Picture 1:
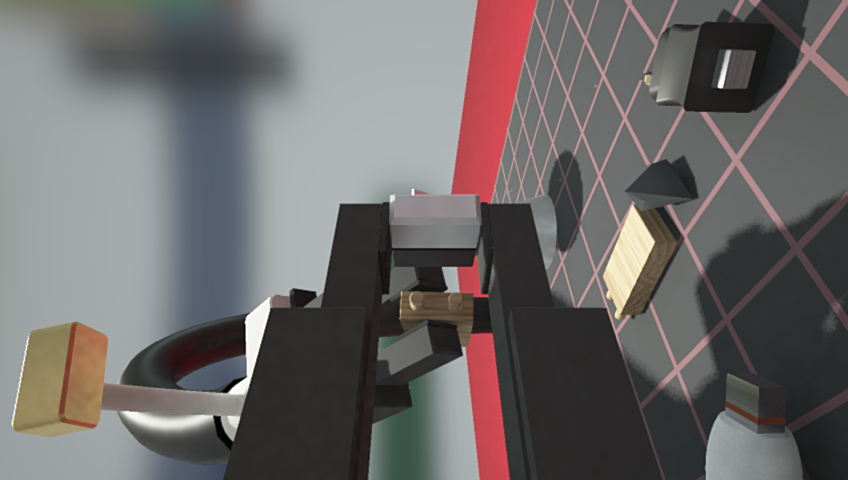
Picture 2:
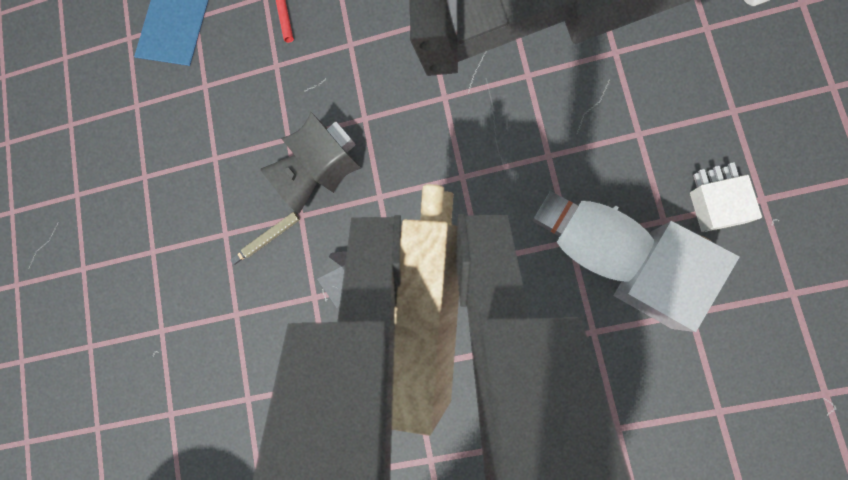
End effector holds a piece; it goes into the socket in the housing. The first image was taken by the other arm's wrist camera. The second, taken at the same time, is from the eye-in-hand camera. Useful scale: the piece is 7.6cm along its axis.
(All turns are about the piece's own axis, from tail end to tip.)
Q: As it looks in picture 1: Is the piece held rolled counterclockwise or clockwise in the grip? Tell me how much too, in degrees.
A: clockwise, 14°

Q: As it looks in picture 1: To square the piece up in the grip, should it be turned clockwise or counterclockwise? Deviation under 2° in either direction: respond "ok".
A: counterclockwise

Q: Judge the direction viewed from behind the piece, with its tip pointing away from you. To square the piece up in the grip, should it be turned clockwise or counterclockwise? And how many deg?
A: clockwise, 14°
